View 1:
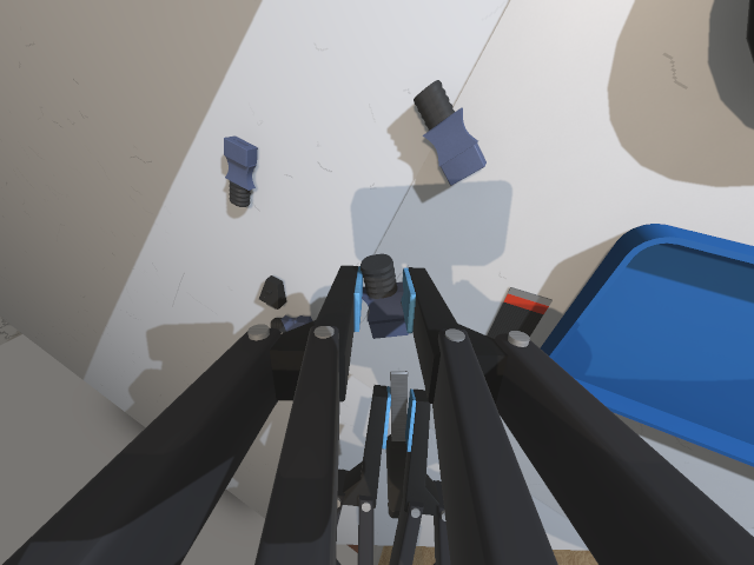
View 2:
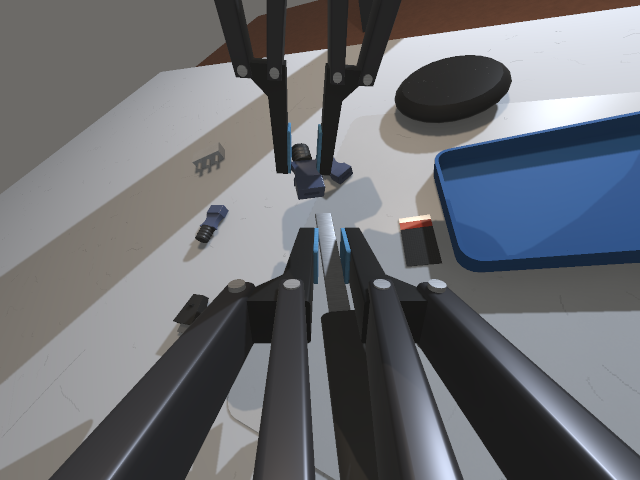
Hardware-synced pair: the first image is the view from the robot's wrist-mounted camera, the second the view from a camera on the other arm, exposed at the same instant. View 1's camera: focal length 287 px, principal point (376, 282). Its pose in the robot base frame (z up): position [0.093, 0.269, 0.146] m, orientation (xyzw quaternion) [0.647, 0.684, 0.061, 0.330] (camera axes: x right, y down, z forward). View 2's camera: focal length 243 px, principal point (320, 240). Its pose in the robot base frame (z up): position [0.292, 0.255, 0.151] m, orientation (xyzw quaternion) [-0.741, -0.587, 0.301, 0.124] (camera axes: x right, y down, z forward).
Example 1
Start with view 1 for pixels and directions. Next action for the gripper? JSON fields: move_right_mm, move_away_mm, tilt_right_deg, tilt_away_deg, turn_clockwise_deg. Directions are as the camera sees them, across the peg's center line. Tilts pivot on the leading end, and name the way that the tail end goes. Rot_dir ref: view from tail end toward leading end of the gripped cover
{"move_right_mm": 3.9, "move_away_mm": -4.6, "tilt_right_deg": 7, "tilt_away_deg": 10, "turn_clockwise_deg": -1}
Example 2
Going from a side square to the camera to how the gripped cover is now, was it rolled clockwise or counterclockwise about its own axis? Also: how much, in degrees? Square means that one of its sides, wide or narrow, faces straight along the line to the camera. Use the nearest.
7° clockwise
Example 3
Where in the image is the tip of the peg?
(399, 371)
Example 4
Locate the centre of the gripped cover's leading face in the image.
(390, 329)
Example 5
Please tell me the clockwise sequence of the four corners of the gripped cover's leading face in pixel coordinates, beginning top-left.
(373, 324), (407, 320), (408, 335), (372, 339)
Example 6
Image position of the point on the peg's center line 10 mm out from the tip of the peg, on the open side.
(399, 356)
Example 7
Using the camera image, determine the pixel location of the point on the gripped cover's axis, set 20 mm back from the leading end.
(383, 298)
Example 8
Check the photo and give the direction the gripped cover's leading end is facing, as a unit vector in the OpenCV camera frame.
[0.17, 0.76, 0.63]
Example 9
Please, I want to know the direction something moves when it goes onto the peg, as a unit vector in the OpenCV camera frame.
[0.04, 0.87, 0.49]
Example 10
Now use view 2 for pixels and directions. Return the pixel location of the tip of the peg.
(322, 213)
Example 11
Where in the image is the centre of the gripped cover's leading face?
(311, 193)
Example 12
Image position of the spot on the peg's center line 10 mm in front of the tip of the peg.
(320, 201)
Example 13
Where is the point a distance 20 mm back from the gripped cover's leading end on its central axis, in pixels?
(305, 169)
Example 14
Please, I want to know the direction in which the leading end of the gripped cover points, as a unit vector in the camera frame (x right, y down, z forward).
[0.23, 0.85, -0.47]
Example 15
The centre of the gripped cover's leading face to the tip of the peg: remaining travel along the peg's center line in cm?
2.24 cm
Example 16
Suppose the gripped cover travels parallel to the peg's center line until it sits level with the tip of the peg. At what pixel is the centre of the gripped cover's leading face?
(315, 220)
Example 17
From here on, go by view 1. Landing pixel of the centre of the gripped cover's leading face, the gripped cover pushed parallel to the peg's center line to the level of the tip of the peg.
(391, 364)
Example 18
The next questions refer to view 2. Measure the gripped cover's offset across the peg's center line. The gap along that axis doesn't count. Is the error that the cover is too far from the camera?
Yes
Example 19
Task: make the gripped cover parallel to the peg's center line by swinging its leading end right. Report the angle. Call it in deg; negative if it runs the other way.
-6
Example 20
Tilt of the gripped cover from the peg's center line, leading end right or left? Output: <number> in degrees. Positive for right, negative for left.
6
